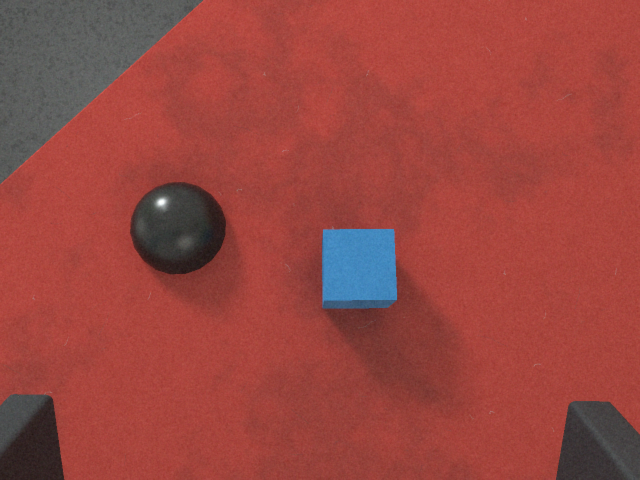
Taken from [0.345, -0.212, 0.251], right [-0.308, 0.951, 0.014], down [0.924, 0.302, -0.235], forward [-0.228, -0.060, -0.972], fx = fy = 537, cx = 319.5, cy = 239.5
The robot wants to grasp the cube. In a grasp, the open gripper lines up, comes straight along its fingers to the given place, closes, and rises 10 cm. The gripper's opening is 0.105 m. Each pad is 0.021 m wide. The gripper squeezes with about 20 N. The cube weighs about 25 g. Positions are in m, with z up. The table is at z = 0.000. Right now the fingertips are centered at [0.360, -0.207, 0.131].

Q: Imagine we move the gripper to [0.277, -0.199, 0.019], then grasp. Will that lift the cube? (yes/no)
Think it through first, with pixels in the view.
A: Open fingertips: [270, 229] and [504, 232]
Their height above the table: 0.019 m
Way in: clear.
The fingers overlap it by 0.019 m from their tips.
Width at the pads: 0.030 m
Once gripped, the pads press on it head-on.
Weight: about 25 g
Center of mass: [356, 270]
The pads can hold that.
Answer: yes
